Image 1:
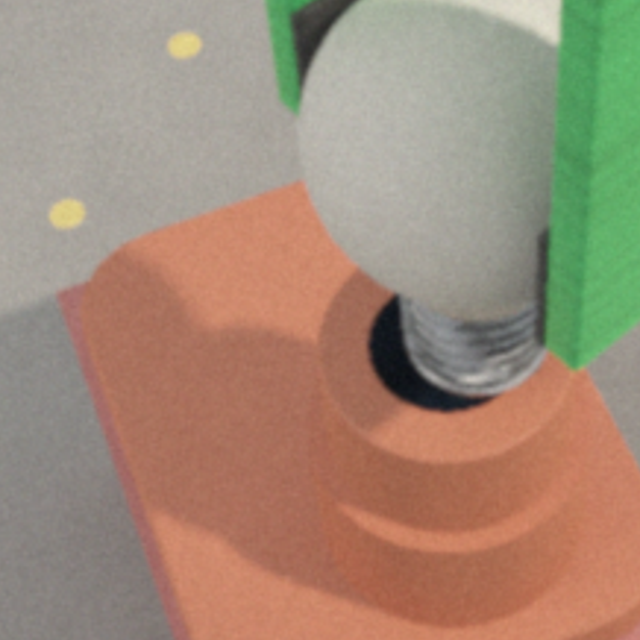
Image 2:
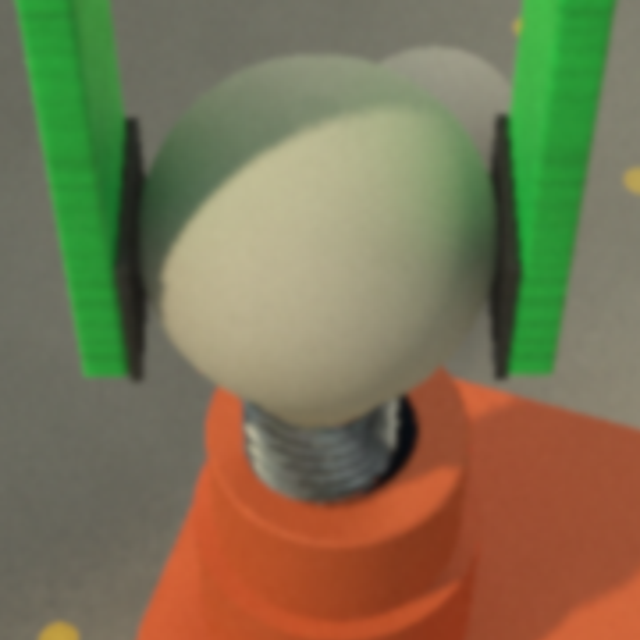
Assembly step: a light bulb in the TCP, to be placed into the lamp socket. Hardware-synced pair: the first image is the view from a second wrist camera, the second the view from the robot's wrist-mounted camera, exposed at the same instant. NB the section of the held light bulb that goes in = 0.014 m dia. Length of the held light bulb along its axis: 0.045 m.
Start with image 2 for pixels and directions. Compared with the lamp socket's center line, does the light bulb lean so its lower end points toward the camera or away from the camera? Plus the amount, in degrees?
0°
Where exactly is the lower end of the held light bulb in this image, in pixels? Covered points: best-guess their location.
(318, 442)
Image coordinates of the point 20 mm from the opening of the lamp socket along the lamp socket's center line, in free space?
(339, 301)
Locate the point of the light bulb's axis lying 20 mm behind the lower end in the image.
(318, 316)
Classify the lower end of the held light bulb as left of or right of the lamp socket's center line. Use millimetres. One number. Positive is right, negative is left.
-1.8
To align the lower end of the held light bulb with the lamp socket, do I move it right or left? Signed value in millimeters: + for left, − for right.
-1.8
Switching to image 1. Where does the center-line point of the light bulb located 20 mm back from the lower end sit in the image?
(476, 212)
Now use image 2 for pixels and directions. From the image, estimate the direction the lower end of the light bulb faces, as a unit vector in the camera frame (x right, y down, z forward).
[0.02, 0.60, 0.80]
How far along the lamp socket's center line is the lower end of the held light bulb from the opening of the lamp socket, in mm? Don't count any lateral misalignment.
1.1 mm
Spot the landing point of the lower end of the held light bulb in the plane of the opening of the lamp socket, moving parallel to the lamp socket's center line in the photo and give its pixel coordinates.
(318, 449)
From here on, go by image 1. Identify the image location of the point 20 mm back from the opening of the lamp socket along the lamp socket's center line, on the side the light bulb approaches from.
(442, 221)
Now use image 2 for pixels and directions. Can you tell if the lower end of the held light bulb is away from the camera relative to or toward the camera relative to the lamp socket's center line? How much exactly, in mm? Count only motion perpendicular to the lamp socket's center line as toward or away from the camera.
2.3 mm toward
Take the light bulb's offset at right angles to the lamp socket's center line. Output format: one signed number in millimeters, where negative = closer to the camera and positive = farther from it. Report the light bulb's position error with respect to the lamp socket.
-2.3
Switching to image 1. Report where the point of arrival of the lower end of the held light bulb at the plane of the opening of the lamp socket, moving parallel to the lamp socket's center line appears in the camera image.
(477, 341)
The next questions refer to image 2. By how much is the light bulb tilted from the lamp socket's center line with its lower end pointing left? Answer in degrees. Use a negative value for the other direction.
0
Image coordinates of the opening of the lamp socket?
(338, 428)
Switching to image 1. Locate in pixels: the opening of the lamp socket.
(447, 342)
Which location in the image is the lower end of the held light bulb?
(477, 335)
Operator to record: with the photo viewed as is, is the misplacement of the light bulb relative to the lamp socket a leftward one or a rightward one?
Rightward
